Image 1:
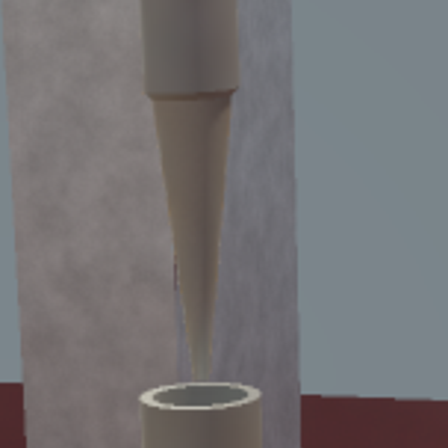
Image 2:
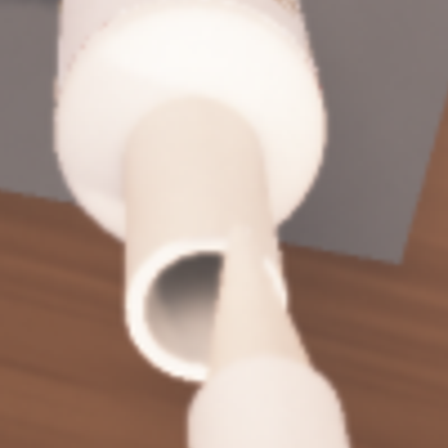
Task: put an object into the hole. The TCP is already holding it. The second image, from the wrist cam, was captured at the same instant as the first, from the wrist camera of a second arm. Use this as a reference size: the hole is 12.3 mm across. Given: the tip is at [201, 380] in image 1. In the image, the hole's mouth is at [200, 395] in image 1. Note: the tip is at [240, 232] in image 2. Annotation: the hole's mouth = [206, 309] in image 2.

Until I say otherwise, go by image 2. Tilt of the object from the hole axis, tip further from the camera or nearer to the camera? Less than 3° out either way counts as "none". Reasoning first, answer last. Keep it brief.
Tip at [240, 232]
30 mm back along its center line: [259, 381]
If it were straight, that would be at [259, 381]
The difference has a component of 0.3 px further from the camera
At about 10.76 px/mm, that's 0.3 / 10.76 = 0.0 mm
Its tail end leans asin(0.0 / 30) = 0° that way
=> none

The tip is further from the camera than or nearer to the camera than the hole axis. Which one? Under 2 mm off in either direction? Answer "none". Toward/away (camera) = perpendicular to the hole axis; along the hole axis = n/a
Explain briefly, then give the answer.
Image 2: tip at [240, 232], hole at [206, 309]
Image 1: tip at [201, 380], hole at [200, 395]
Let g be the gap along the axis, d the offset away from image 2's camera, and s the offset to the right in image 2
s ≈ 3.9 mm
In image 2 it looks -6.9 mm out along the axis: 0.44 g + 0.9 d - 0.02 s = -6.9
In image 1 it looks 2.0 mm out along the axis: 0.98 g - 0.2 d + 0.09 s = 2.0
Solving: g = 0.1 mm, d = -7.6 mm
=> nearer
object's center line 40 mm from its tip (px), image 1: [190, 69]
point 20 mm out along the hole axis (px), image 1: [194, 238]
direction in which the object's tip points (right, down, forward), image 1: [0.06, 0.97, 0.25]
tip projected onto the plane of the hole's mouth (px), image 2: [239, 232]
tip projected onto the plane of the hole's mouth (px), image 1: [201, 381]

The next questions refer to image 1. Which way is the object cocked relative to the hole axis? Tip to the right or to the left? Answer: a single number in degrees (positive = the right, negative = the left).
0
